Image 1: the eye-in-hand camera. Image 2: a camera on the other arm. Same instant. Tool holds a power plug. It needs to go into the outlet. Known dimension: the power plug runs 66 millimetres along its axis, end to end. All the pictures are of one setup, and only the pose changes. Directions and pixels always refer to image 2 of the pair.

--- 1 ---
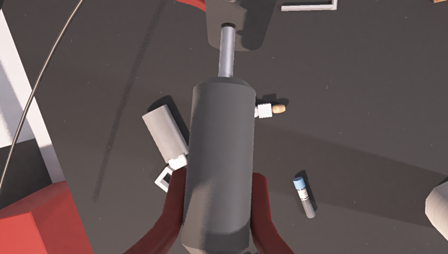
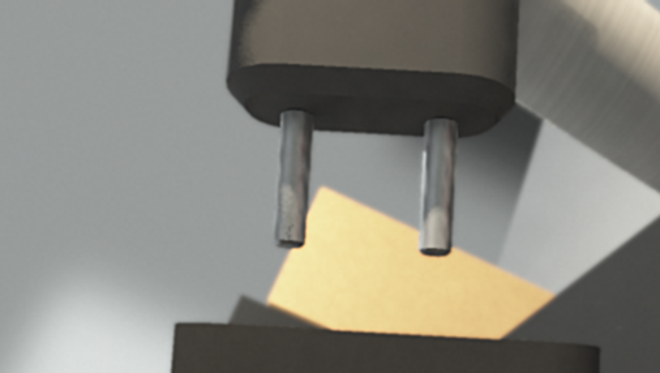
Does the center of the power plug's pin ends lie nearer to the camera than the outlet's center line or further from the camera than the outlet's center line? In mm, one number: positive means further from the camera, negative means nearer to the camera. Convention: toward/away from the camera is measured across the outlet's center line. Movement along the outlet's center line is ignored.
0.0
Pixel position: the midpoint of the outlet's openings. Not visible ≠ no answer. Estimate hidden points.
(356, 334)

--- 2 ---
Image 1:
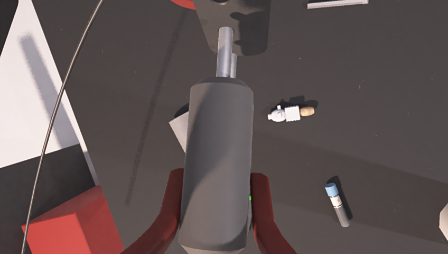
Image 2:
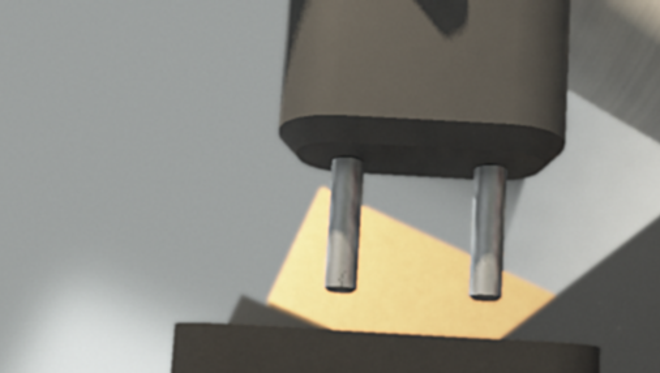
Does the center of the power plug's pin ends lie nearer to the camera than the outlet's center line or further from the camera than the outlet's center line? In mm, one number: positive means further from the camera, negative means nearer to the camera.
+1.4
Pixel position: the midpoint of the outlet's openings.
(356, 334)

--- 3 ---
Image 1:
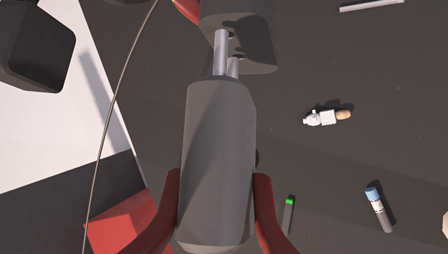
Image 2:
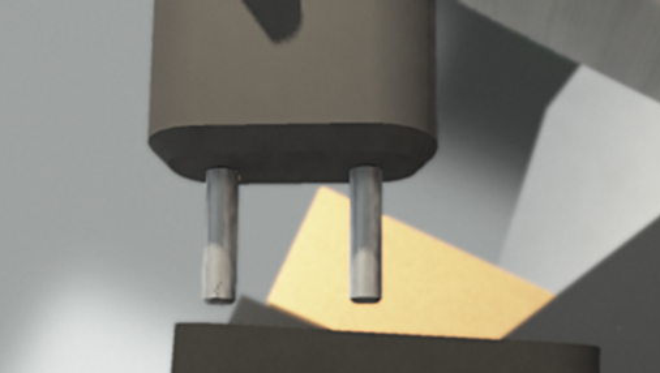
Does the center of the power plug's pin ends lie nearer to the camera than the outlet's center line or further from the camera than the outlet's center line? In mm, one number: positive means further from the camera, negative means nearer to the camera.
+1.0
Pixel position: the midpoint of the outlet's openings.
(356, 334)

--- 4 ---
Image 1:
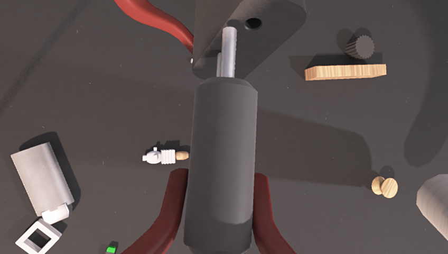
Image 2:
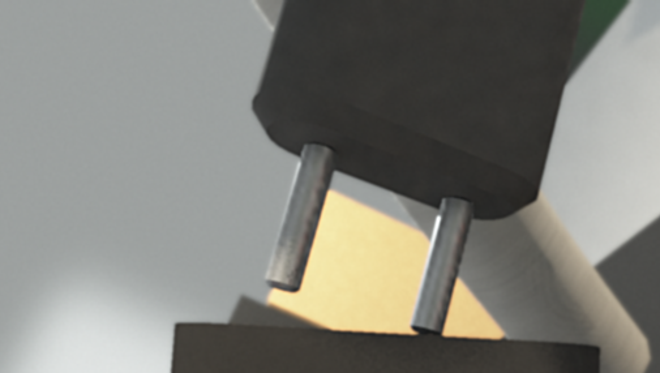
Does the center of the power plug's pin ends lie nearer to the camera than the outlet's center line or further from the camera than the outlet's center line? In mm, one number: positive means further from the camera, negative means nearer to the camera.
-4.9
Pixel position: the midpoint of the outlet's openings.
(356, 334)
